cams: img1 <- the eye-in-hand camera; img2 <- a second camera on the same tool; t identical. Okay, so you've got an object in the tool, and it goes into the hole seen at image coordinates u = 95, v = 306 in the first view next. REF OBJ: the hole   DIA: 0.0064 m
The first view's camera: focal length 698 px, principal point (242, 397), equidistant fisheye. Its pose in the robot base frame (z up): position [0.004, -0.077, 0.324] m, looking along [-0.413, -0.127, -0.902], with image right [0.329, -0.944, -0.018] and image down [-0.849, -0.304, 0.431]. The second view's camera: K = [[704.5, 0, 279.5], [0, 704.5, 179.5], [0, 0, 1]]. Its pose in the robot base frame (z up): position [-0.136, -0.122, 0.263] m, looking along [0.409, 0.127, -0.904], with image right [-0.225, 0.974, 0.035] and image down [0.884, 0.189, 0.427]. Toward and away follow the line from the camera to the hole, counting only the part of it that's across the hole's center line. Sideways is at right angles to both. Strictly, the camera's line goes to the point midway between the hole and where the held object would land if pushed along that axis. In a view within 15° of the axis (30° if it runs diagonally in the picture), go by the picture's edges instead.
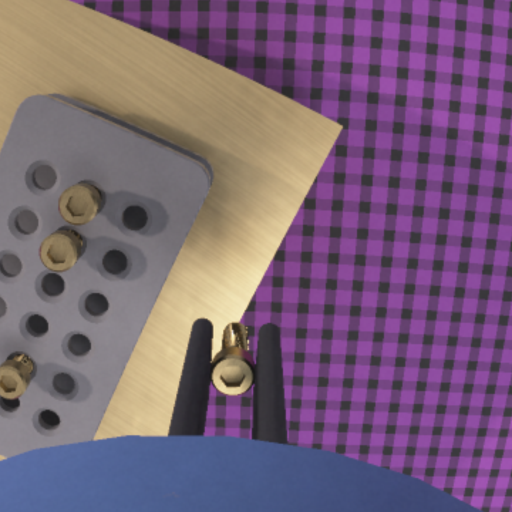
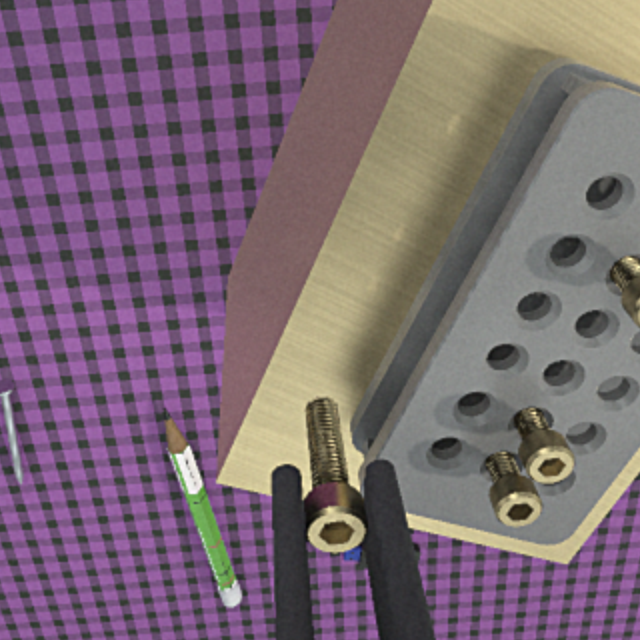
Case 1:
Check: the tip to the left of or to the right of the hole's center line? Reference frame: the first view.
right

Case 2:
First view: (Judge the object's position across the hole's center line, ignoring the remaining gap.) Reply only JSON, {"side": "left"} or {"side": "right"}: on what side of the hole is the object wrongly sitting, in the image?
{"side": "right"}

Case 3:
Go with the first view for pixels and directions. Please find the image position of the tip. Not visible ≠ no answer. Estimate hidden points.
(235, 333)

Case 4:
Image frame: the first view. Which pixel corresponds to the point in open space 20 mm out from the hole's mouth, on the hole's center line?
(76, 333)

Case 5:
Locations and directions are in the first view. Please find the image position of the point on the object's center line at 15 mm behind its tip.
(233, 357)

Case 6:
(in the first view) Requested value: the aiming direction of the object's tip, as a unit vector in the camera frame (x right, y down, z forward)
[0.02, -0.44, 0.90]

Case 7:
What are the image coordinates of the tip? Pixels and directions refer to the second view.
(321, 408)

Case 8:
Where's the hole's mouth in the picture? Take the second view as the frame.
(505, 361)

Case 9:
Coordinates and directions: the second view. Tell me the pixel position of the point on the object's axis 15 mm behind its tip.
(329, 477)

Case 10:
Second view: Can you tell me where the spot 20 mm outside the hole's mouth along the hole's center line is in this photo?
(544, 442)

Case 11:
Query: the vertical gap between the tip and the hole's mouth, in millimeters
10.5

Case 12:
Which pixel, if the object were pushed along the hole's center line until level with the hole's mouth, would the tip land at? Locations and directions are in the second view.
(316, 368)

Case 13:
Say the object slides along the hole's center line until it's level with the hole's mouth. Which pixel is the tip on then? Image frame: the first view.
(236, 318)
